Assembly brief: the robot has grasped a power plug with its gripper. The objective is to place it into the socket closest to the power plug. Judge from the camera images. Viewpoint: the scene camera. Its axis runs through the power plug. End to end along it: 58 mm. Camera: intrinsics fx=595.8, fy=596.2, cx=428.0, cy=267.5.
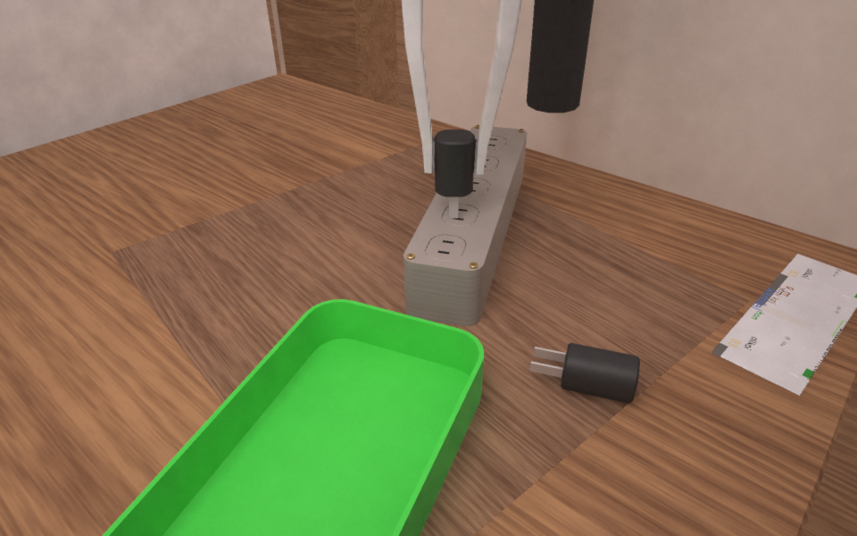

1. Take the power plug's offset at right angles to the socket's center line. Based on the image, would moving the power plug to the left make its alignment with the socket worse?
Yes

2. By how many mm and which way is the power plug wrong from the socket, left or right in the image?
5 mm left

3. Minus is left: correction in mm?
5 mm

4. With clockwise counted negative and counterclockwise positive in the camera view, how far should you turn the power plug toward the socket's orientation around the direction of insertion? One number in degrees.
-13°

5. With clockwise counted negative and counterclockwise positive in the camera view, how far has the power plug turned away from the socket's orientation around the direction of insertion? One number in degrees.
+13°

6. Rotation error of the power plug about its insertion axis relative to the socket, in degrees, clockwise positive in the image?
-13
